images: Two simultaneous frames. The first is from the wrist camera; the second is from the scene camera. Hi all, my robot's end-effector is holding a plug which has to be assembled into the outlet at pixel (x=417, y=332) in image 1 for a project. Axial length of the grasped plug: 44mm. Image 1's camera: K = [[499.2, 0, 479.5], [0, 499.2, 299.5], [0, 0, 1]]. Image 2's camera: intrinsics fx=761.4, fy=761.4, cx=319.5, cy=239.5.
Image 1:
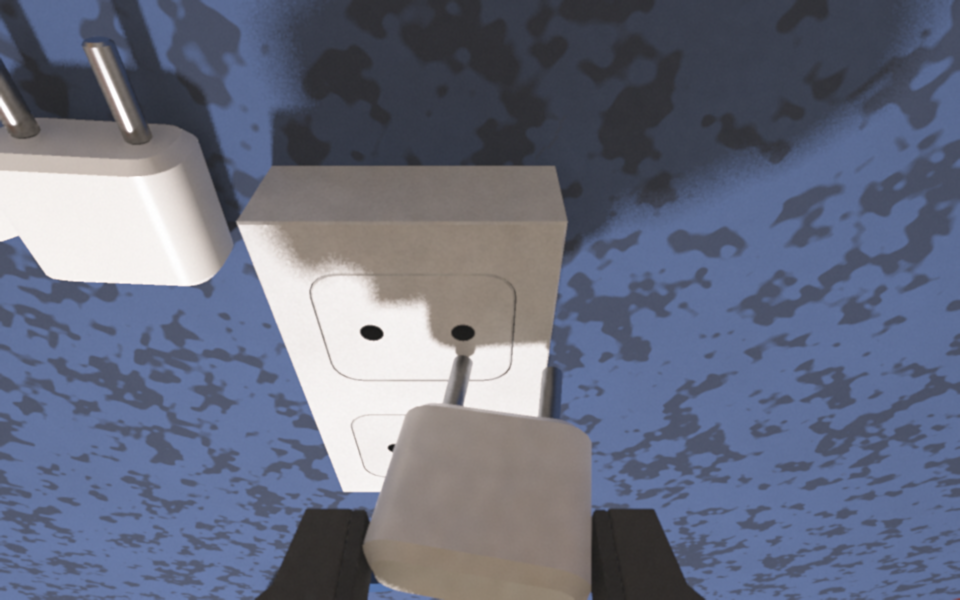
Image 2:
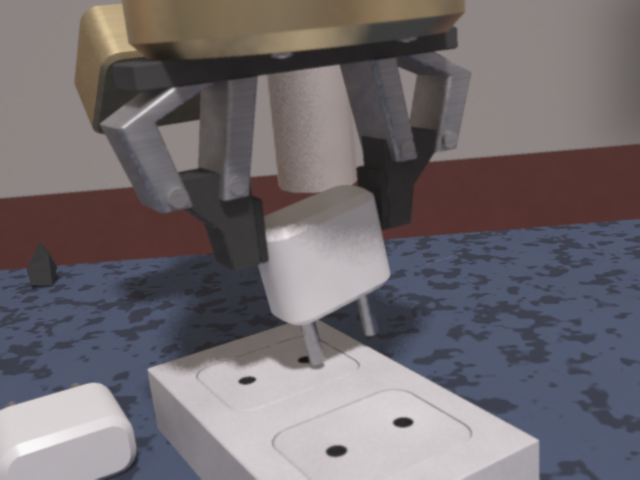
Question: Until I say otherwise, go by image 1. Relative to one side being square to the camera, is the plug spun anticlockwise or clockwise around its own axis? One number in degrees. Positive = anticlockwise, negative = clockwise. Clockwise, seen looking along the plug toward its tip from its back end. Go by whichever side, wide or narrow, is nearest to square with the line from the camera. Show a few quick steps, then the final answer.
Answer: Across its tip, its midline runs from (454, 359) to (562, 372)
Square to the camera, that would run from (454, 356) to (561, 375)
So it's rolled about 4° anticlockwise
Answer: 4
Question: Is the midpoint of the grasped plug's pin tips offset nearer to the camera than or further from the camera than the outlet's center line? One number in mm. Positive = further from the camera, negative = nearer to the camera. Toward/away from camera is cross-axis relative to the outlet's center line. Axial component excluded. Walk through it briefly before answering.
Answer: Image 1: tip at (507, 365), outlet at (417, 332)
Image 2: tip at (345, 347), outlet at (277, 369)
Let g be the gap along the axis, d the offset away from image 1's camera, and s the offset to the right in image 1
s ≈ 19.2 mm
In image 1 it looks 4.7 mm out along the axis: 0.73 g + 0.67 d - 0.08 s = 4.7
In image 2 it looks 3.7 mm out along the axis: 0.9 g - 0.4 d + 0.17 s = 3.7
Solving: g = 3.1 mm, d = 5.9 mm
Answer: 5.9
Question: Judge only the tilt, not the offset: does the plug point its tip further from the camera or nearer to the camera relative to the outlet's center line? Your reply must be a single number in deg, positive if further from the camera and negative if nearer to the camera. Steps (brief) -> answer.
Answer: If it were straight, the plug would be seen about 51° from end-on
It's seen about 51° from end-on
Its back end leans 51 - 51 = 0°
Answer: 0
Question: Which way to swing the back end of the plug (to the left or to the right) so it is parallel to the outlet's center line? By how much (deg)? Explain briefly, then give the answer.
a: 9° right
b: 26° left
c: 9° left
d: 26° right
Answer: Tip at (507, 365)
30 mm back along its center line: (485, 501)
If it were straight, that would be at (514, 503)
The difference has a component of 28.7 px to the left
At about 5.89 px/mm, that's 28.7 / 5.89 = 4.9 mm
Its back end leans asin(4.9 / 30) = 9° that way, so its tip points to the right
Answer: a
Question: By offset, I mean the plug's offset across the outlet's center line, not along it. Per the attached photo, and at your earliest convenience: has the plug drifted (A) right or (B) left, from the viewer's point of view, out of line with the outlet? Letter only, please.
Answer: A
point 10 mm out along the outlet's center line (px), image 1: (412, 370)
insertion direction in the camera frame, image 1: [0.00, -0.68, 0.73]
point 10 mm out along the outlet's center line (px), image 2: (273, 337)
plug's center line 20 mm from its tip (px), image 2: (330, 285)
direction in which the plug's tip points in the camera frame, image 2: [0.23, 0.90, 0.37]
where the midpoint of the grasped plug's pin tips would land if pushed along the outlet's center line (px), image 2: (346, 357)
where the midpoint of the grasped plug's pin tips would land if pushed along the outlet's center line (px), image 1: (507, 354)
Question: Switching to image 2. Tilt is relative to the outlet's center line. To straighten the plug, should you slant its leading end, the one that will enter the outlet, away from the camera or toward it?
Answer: toward
